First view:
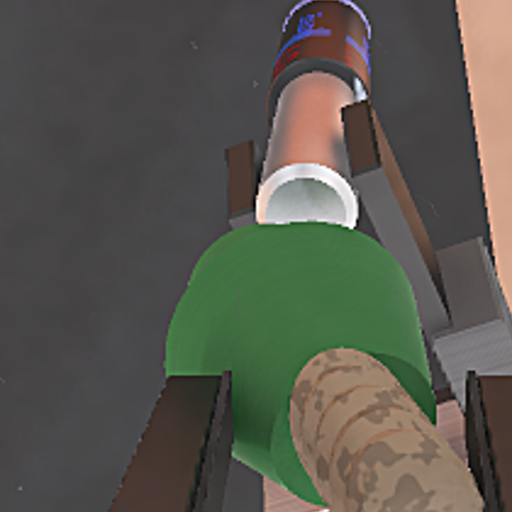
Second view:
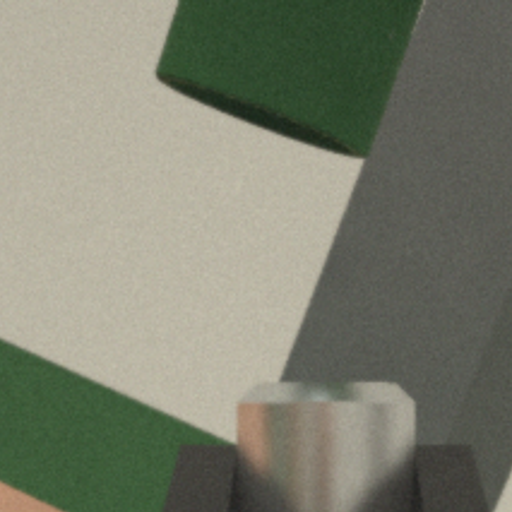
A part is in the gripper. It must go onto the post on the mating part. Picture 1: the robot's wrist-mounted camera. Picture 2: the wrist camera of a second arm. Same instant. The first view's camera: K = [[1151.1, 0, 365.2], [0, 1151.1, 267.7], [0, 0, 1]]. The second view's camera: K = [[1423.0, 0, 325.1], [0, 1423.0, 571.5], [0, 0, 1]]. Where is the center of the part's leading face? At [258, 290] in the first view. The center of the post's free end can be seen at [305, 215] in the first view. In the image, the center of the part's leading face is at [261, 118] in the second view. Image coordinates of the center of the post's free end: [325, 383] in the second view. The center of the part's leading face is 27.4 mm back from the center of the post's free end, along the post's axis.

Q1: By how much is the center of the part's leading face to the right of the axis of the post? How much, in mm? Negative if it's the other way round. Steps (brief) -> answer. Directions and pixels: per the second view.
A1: Leading end at [261, 118], post at [325, 383]
Gap along the axis ≈ 27.4 mm
Pushed straight on, it lands at [263, 383]
Its miss has a component of 62.5 px to the left
Scale that way ≈ 9.42 px/mm
Offset = 62.5 / 9.42 = 6.6 mm
So: -6.6
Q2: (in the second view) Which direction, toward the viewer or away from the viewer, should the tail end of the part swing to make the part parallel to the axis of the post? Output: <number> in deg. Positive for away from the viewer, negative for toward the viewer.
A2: 6
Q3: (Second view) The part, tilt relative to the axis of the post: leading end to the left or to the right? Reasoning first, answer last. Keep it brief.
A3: Leading end at [261, 118]
10 mm back along its center line: [294, 23]
If it were straight, that would be at [261, 19]
The difference has a component of 32.9 px to the right
At about 9.69 px/mm, that's 32.9 / 9.69 = 3.4 mm
Its tail end leans asin(3.4 / 10) = 20° that way, so its leading end points to the left
So: Left
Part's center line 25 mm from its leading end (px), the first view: [304, 357]
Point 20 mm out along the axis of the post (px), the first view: [300, 262]
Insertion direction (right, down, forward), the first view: [0.00, -0.44, 0.90]
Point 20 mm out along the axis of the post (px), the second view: [325, 189]
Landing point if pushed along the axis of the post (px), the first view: [270, 222]
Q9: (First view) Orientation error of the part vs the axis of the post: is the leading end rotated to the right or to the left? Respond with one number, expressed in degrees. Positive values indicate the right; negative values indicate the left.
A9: -20
